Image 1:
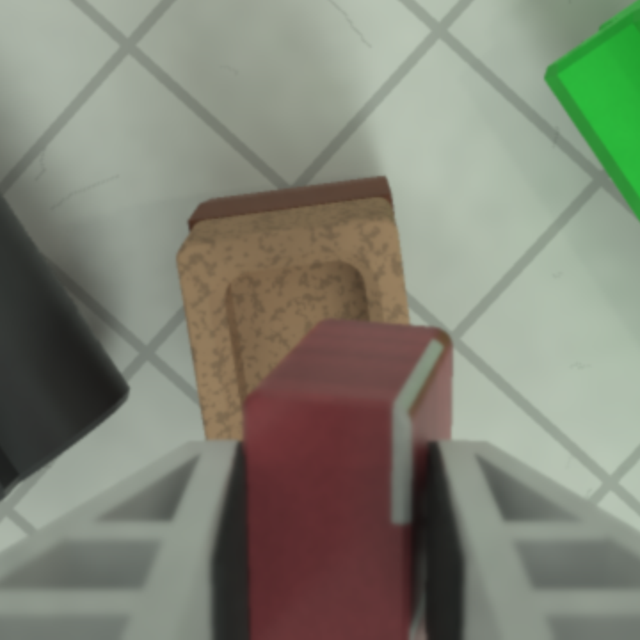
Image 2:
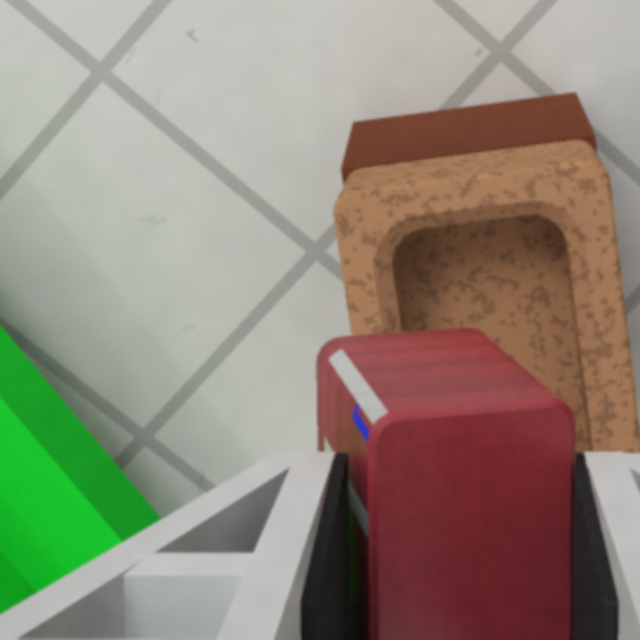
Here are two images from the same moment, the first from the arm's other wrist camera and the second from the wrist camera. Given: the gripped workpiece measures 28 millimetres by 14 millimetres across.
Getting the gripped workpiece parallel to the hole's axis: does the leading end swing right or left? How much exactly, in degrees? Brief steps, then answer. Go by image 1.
Leading end at (381, 456)
20 mm back along its center line: (327, 554)
If it were straight, that would be at (391, 552)
The difference has a component of 64.3 px left
At about 12.2 px/mm, that's 64.3 / 12.2 = 5.3 mm
Its rear end leans asin(5.3 / 20) = 15° that way, so its leading end points right
Final answer: left, 15 degrees

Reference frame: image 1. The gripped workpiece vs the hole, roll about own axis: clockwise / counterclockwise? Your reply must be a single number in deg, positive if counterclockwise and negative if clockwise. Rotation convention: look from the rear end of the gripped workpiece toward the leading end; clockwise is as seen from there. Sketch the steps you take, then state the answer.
Across its leading end, its midline runs from (318, 449) to (446, 463)
Matched to the hole, that would run from (319, 457) to (446, 455)
So it's rolled about 8° clockwise
Final answer: -8

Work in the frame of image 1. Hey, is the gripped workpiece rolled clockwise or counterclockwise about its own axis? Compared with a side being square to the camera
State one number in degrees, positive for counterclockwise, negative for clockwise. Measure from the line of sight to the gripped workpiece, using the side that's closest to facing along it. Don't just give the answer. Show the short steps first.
Across its leading end, its midline runs from (318, 449) to (446, 463)
Square to the camera, that would run from (325, 423) to (439, 490)
So it's rolled about 27° counterclockwise
Final answer: 27

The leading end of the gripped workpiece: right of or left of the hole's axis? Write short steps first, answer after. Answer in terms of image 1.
Leading end at (381, 456), hole at (308, 393)
Gap along the axis ≈ 24.7 mm
Pushed straight in, it lands at (373, 376)
Its miss has a component of 65.6 px right
Scale that way ≈ 8.27 px/mm
Offset = 65.6 / 8.27 = 7.9 mm
Final answer: right

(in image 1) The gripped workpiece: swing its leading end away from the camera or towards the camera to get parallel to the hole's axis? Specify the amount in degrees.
away, 1 degree

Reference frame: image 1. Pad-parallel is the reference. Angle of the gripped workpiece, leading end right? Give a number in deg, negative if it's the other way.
15
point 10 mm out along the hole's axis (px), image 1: (306, 423)
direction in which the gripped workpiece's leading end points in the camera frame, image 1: [0.26, -0.20, 0.94]
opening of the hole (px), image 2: (496, 381)
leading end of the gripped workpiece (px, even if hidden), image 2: (404, 501)
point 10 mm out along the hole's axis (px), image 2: (499, 414)
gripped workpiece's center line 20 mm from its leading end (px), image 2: (472, 607)
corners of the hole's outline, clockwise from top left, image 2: (386, 236), (564, 213), (602, 520), (430, 542)
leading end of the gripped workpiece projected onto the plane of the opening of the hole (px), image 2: (415, 402)

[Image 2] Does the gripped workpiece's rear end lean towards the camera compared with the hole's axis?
yes

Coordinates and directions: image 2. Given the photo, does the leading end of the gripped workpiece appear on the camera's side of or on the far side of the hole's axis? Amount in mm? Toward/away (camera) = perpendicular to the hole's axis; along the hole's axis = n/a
far side, 2.3 mm
